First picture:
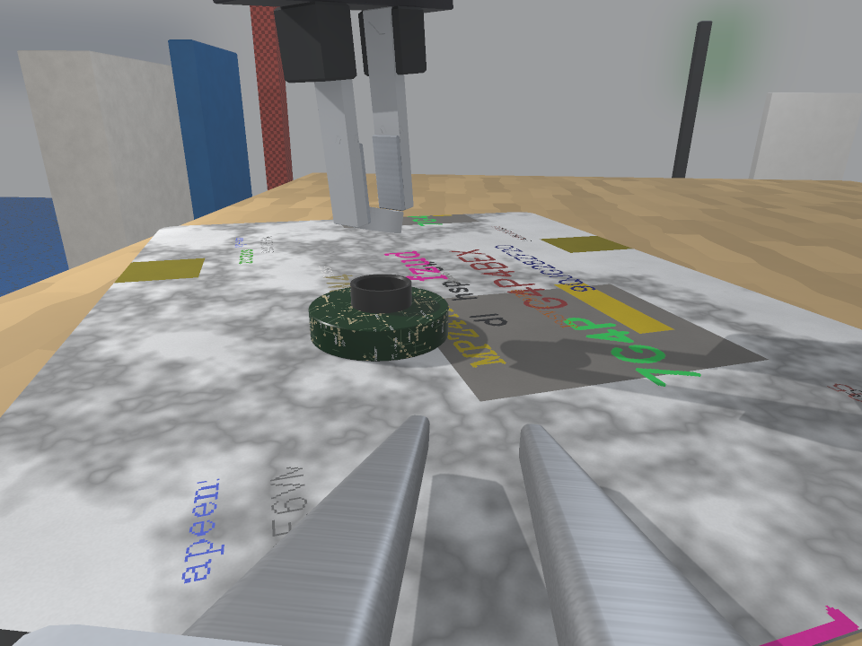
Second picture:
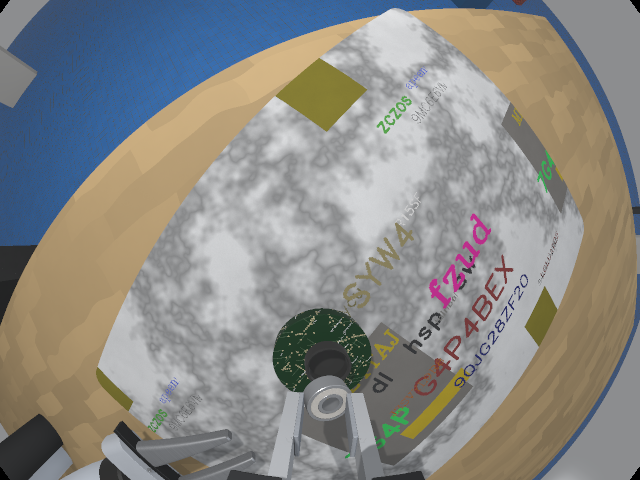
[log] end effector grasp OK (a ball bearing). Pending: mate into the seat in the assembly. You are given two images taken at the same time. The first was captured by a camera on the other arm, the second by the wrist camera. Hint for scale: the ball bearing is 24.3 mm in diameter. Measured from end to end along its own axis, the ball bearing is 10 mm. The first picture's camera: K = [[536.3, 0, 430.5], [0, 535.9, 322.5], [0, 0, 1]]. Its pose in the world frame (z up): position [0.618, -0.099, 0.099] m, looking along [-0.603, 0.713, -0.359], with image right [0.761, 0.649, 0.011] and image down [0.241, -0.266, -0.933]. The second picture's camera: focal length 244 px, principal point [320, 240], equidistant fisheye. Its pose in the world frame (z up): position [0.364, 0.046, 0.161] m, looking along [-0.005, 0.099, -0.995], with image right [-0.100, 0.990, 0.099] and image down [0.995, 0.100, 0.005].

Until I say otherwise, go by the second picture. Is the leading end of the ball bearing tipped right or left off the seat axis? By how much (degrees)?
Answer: left, 12°
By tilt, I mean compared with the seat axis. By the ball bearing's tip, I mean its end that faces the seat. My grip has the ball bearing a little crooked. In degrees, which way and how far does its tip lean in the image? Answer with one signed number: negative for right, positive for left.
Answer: 12°
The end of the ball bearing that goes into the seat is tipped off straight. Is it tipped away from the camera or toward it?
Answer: toward
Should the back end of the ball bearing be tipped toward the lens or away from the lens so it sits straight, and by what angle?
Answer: Toward the lens, 3°
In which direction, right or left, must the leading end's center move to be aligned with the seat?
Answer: right
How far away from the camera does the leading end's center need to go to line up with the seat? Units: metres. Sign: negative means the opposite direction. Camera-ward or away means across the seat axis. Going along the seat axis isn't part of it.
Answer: 0.000
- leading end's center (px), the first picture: [374, 229]
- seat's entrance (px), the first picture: [381, 282]
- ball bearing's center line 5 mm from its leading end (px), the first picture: [375, 218]
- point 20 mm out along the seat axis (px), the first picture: [380, 240]
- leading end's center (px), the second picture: [324, 394]
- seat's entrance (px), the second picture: [328, 367]
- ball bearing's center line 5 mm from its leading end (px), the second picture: [327, 399]
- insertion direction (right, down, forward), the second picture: [-0.10, -0.01, 1.00]
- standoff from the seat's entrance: 0.026 m
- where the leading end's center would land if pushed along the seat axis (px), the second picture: [319, 370]
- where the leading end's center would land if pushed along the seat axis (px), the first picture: [375, 285]
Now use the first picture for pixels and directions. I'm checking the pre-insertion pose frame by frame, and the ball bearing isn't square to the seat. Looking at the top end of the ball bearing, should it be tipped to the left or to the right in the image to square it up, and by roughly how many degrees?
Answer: To the left, about 8°
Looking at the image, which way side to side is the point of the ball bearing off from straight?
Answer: Left
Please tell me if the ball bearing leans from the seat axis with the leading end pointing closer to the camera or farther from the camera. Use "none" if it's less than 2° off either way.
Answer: closer
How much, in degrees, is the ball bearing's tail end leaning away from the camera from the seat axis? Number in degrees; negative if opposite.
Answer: +9
